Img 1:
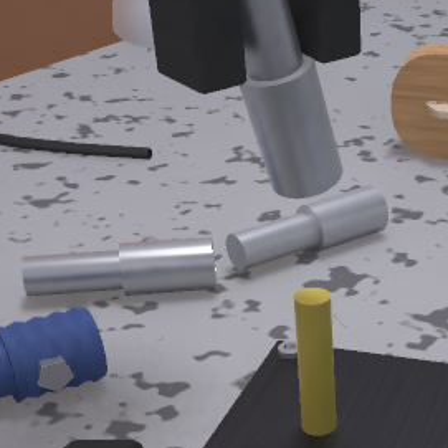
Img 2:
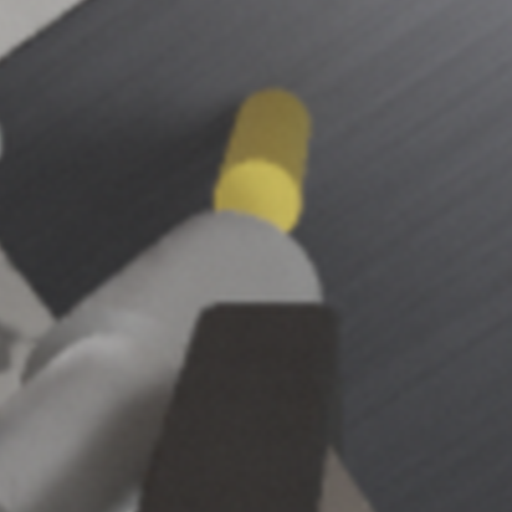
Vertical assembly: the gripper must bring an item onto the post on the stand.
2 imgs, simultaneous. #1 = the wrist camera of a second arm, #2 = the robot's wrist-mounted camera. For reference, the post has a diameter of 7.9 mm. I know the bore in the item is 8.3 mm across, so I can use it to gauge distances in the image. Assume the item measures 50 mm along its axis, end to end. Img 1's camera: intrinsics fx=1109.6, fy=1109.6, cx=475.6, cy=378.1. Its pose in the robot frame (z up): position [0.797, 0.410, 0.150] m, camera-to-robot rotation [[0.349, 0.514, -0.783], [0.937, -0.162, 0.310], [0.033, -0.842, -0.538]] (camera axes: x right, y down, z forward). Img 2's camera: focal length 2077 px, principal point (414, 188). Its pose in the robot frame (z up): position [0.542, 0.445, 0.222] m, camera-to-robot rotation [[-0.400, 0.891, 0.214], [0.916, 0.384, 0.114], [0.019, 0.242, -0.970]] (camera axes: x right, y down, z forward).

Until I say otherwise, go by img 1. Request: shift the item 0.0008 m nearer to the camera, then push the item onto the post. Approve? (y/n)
No. That move goes the wrong way. Tilt the item's rear end 11° to the right and 10° further from the camera, pivoting on its leading end. Move the item 0.0008 m further from the camera. Then push it straight on.
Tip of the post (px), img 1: (312, 296)
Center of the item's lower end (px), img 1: (307, 178)
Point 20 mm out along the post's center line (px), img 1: (307, 209)
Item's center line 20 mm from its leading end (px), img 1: (281, 88)
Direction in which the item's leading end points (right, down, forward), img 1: [0.14, 0.71, 0.69]
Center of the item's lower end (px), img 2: (235, 297)
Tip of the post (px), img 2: (256, 202)
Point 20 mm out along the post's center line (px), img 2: (243, 262)
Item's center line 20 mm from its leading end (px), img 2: (143, 385)
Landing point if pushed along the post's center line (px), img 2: (253, 211)
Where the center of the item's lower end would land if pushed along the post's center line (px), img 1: (313, 297)
